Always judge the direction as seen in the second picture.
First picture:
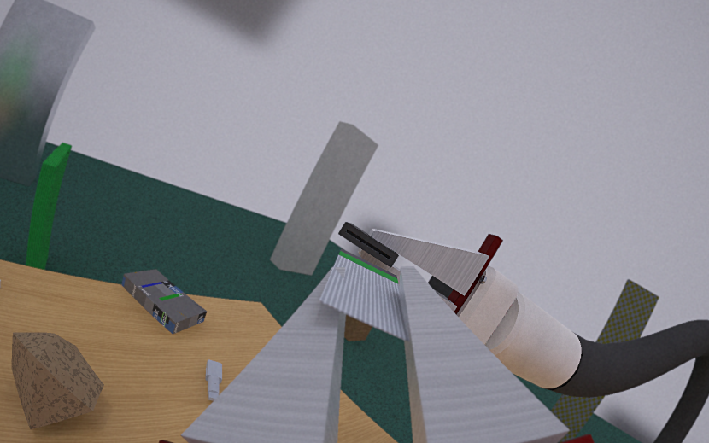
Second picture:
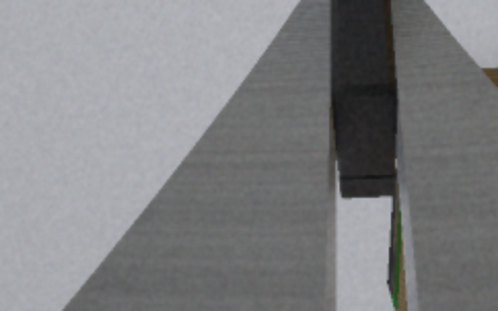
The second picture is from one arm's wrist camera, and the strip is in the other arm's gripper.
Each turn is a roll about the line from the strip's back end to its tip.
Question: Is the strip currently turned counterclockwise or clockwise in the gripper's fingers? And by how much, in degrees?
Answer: counterclockwise, 28°
